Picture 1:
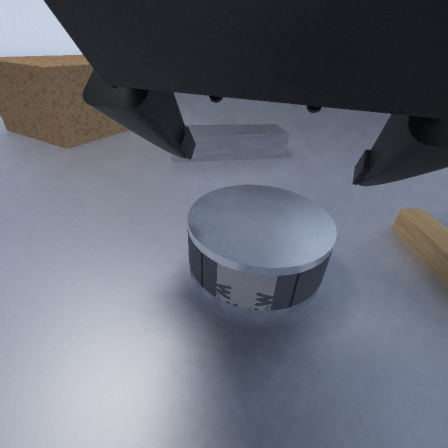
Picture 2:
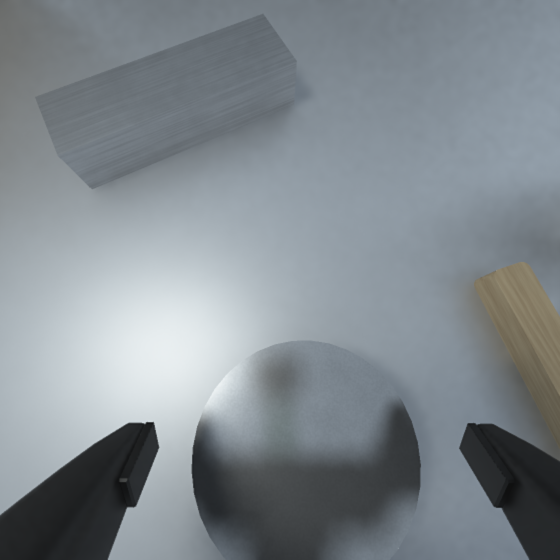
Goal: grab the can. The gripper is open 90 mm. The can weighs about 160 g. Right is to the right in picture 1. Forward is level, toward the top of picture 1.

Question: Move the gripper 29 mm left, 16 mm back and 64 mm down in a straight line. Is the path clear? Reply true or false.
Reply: false
